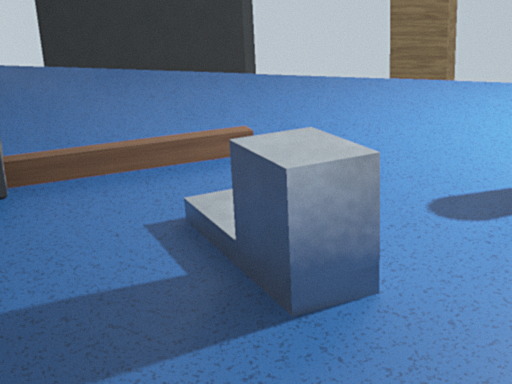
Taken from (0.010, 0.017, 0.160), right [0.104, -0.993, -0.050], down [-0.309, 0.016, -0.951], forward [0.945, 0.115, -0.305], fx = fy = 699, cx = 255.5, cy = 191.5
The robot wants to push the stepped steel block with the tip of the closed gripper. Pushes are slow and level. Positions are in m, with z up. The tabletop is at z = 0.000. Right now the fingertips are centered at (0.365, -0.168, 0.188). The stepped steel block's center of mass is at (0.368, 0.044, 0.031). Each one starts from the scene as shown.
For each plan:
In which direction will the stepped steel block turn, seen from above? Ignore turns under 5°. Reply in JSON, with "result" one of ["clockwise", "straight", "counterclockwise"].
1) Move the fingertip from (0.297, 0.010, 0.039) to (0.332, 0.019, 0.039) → {"result": "straight"}
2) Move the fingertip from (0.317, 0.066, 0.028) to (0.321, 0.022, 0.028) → {"result": "counterclockwise"}
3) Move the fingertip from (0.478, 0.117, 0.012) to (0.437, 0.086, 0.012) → {"result": "straight"}
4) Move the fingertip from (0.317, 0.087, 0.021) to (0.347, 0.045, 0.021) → {"result": "counterclockwise"}
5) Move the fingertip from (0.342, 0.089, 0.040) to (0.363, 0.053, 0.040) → {"result": "straight"}
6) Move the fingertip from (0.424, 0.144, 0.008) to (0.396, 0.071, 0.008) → {"result": "clockwise"}
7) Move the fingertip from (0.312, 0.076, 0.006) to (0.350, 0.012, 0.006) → {"result": "counterclockwise"}
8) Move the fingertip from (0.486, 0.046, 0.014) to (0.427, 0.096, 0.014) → {"result": "counterclockwise"}
